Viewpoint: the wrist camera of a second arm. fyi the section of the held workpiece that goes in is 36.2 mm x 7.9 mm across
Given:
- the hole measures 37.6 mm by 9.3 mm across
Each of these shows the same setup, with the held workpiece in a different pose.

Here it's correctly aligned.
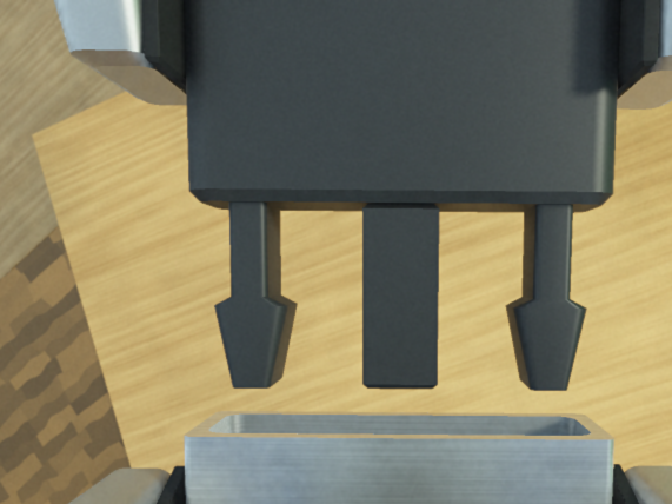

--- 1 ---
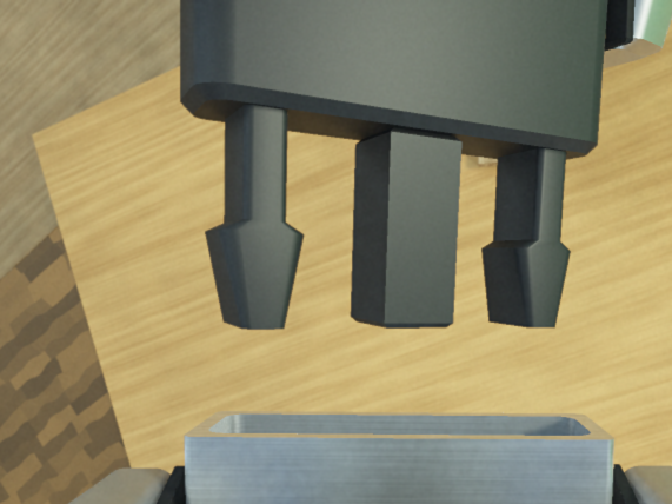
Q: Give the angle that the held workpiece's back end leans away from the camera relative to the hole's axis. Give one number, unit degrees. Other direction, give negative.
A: -1
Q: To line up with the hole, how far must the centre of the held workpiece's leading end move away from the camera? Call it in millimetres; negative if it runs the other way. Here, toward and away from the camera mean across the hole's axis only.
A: 2.7
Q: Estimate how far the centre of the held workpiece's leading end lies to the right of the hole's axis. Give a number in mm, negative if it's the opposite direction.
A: -0.1
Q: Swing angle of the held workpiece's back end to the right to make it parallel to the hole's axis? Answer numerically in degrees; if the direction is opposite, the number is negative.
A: -2

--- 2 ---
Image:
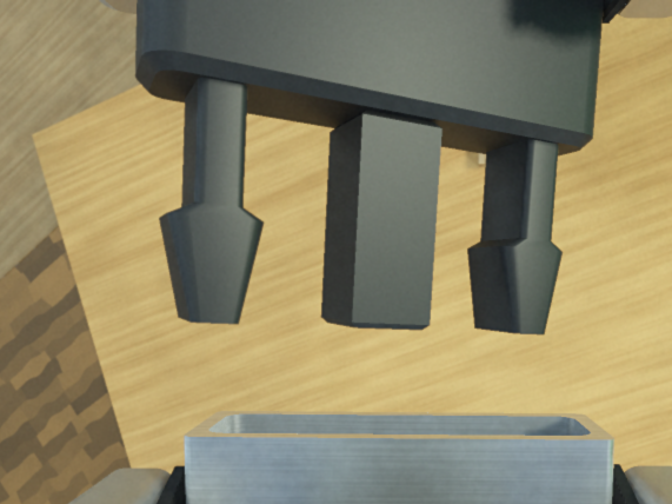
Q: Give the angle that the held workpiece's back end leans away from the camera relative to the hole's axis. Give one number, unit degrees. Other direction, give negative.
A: 1
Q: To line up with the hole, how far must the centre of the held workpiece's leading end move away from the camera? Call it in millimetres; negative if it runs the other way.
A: 8.0
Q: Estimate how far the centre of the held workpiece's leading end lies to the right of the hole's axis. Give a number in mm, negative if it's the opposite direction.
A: -2.6
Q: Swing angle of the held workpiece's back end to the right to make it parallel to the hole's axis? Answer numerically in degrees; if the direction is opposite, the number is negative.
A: -3

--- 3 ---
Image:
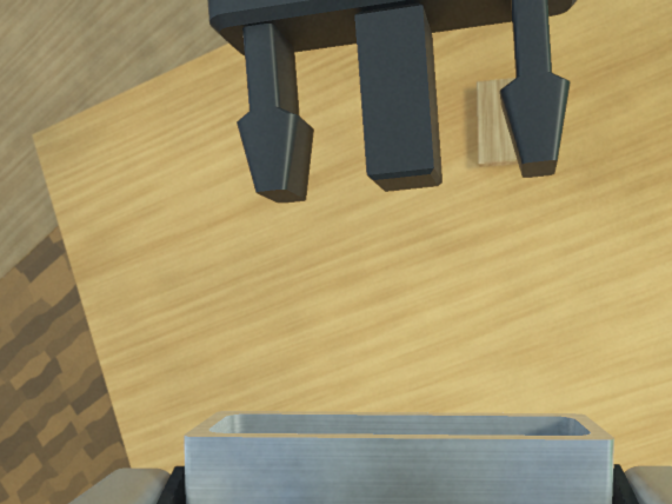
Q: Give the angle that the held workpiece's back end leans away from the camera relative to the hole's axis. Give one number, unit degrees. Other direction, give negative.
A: 4
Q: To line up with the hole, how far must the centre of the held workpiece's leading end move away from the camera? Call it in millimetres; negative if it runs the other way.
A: -8.4
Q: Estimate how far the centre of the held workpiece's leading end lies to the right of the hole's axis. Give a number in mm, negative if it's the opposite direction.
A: 0.5
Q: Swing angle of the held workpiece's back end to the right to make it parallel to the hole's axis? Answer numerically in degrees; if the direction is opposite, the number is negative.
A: 5

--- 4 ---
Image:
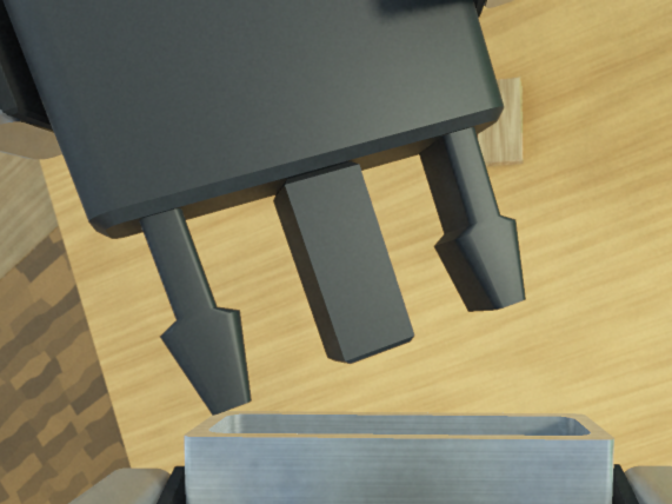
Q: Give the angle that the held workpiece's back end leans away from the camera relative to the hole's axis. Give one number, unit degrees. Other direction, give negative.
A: -1
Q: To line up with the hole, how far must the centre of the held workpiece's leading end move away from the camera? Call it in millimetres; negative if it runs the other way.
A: 1.4
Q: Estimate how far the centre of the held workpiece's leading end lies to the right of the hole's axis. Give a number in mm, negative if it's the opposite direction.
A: -3.0
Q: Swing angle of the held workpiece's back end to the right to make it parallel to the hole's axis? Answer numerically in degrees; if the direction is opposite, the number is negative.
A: 18

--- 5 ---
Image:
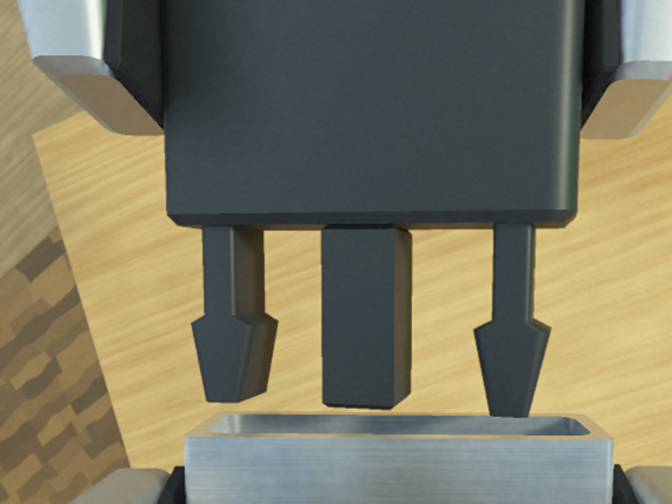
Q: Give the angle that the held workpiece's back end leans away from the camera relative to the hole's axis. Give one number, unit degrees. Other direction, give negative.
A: 0
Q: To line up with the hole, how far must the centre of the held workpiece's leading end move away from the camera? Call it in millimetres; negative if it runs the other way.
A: 0.0
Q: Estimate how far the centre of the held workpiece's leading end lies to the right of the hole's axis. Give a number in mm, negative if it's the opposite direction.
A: -3.3
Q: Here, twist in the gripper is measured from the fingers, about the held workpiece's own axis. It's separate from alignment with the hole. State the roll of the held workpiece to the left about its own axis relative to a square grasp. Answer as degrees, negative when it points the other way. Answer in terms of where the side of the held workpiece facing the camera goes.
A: 12
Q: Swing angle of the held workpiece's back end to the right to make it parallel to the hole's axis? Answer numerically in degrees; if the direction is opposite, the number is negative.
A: 0

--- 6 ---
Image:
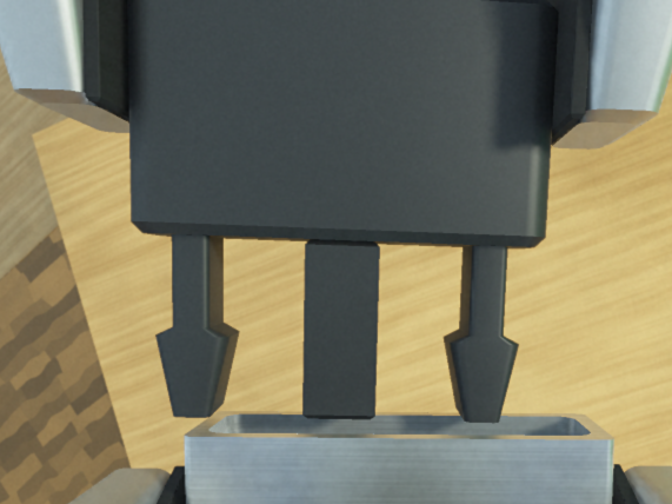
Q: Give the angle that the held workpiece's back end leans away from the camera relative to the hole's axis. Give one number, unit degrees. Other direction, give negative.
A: -1
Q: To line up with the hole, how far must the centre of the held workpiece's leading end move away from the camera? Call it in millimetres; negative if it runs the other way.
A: -2.1
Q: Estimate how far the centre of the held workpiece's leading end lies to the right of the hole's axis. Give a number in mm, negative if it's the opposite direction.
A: -6.2
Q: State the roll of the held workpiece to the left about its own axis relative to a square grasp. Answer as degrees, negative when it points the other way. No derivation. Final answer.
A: -4
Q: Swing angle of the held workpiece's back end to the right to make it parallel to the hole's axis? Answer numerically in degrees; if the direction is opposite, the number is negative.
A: -1

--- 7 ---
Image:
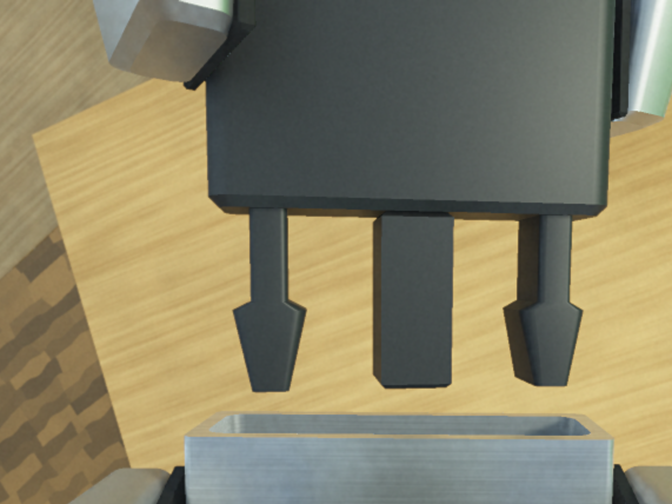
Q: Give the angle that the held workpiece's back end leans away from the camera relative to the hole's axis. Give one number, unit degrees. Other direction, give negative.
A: 0
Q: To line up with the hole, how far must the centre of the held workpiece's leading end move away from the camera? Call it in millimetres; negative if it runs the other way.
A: -3.1
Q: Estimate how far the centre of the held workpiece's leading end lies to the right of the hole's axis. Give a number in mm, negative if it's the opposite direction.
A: 1.0
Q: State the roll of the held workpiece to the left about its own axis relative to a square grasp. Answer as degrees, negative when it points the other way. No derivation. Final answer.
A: 22
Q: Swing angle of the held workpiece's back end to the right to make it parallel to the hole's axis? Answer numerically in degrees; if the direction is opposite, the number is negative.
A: 0
